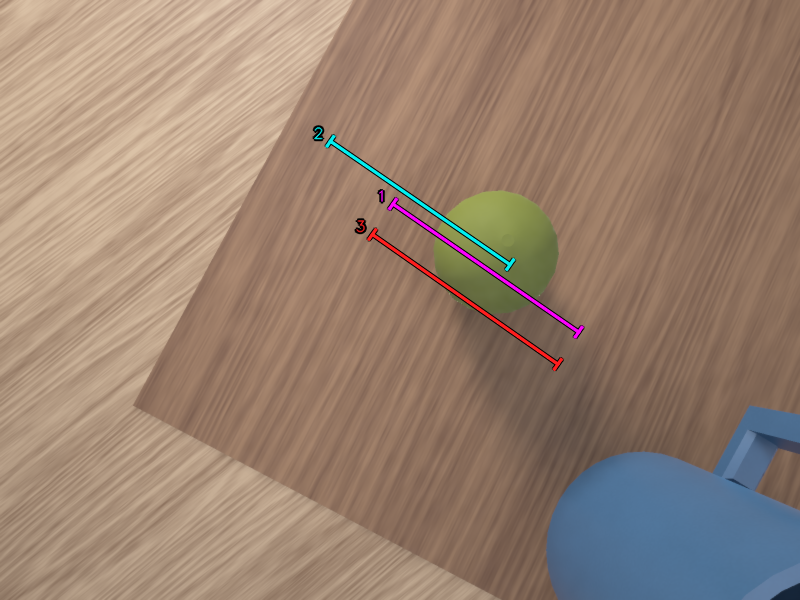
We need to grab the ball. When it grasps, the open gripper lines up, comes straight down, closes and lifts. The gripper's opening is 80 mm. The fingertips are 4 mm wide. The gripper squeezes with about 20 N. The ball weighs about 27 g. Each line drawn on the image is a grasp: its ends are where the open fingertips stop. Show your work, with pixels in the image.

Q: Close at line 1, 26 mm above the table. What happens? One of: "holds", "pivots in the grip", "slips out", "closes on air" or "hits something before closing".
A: Open fingertips: (392, 203) and (578, 332)
Way in: clear.
The fingers overlap it by 17 mm from their tips.
Width at the pads: 41 mm
Once gripped, the pads press on it about 20° from head-on.
Weight: about 27 g
Center of mass: (494, 253), 7 mm horizontally from the middle of where it's gripped
The pads can hold that.
Answer: holds
